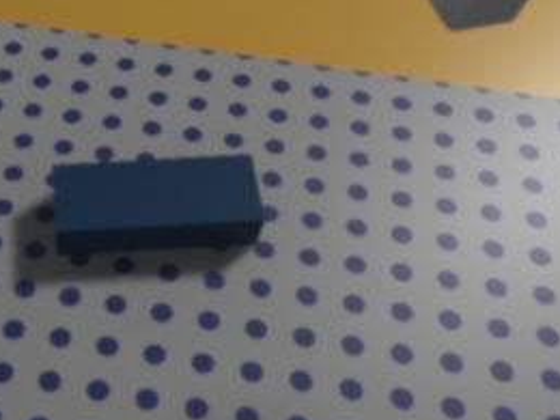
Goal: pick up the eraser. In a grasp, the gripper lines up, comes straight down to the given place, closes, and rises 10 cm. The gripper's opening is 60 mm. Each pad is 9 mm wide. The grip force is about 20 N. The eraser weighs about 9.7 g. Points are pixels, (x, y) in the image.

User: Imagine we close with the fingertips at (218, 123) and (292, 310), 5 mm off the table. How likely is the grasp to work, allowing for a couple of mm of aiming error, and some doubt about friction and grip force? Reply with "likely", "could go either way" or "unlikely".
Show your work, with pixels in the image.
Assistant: Way in: clear.
The fingers overlap it by 6 mm from their tips.
Width at the pads: 20 mm
Once gripped, the pads press on it about 5° from head-on.
Weight: about 9.7 g
Center of mass: (154, 204), 24 mm horizontally from the middle of where it's gripped
The pads can hold that.
Answer: likely
